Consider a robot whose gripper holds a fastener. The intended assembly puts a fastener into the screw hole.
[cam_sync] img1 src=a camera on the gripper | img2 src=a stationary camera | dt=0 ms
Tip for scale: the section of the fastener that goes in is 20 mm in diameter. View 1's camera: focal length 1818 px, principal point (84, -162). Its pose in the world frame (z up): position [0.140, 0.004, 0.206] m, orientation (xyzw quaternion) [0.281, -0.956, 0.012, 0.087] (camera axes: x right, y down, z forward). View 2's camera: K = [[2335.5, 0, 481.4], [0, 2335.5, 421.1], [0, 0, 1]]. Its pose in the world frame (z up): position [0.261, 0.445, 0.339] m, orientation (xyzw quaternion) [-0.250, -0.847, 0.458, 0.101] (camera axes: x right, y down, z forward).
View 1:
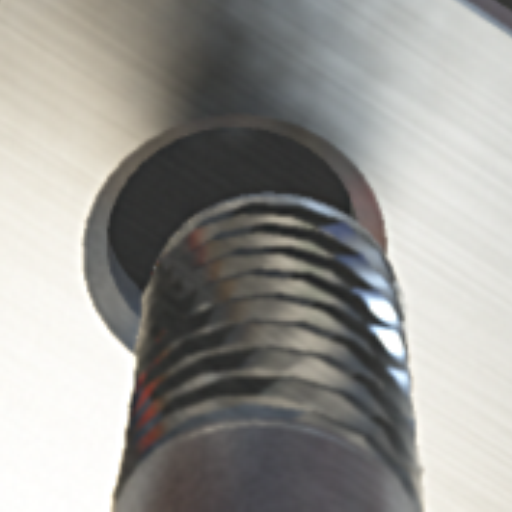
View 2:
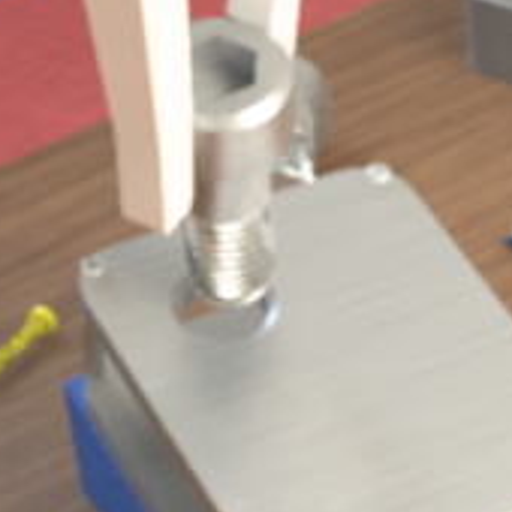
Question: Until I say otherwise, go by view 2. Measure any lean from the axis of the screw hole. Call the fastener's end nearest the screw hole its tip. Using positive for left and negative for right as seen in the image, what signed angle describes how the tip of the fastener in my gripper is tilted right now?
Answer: -3.3°

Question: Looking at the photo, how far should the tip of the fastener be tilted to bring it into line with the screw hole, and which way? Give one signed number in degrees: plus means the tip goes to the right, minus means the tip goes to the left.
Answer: -3.3°

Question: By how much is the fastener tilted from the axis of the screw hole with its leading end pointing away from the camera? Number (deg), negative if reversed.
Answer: 5.9

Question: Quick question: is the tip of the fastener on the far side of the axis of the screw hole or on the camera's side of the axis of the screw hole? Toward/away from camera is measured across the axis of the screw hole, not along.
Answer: far side

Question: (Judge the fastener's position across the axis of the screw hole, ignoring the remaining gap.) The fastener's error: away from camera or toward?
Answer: Away from the camera.
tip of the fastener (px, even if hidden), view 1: (274, 303)
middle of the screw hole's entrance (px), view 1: (234, 254)
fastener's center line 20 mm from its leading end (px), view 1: (269, 462)
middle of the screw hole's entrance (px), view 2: (224, 303)
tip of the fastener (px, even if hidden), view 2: (230, 274)
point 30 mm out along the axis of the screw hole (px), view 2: (227, 209)
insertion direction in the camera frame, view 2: [-0.10, 0.65, 0.76]
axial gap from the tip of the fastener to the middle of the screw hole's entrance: 7.5 mm
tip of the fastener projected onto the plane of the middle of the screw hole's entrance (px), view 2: (229, 296)
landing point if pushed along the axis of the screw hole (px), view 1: (265, 254)
